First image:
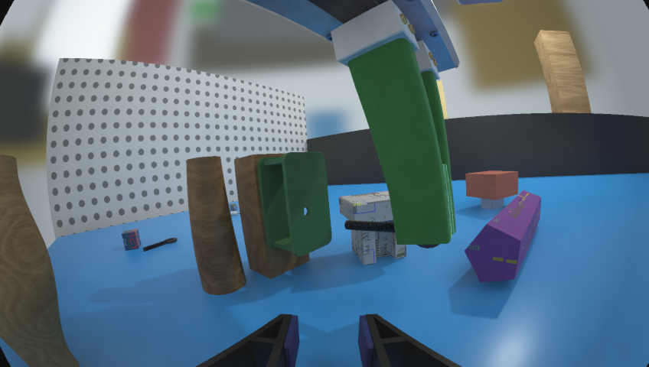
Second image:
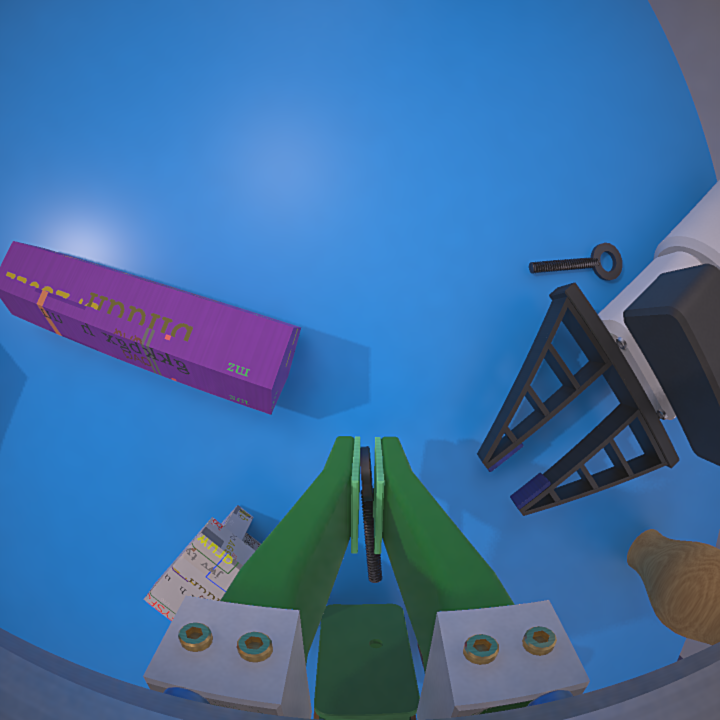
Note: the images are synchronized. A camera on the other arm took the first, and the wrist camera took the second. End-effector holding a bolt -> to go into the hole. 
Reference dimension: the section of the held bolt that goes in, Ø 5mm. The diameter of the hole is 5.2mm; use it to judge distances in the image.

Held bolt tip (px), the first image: (346, 224)
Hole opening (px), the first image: (306, 211)
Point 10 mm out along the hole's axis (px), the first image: (319, 212)
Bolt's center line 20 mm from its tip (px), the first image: (384, 226)
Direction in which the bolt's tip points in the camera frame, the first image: [-0.82, 0.03, 0.57]
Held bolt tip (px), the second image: (375, 579)
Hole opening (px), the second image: (376, 643)
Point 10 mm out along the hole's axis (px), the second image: (376, 624)
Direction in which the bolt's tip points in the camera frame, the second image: [0.08, 0.99, 0.10]
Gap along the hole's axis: 27 mm
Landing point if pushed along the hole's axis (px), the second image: (373, 634)
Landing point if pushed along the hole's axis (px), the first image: (308, 220)
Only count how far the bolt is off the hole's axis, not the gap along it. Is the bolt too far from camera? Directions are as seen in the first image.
Yes
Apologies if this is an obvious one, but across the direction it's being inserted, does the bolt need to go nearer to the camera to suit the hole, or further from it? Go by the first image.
nearer
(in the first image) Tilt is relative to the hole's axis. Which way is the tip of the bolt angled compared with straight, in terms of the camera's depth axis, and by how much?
Toward the camera, 5°
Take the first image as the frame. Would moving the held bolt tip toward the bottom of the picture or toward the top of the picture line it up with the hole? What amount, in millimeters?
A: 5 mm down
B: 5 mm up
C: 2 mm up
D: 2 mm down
B
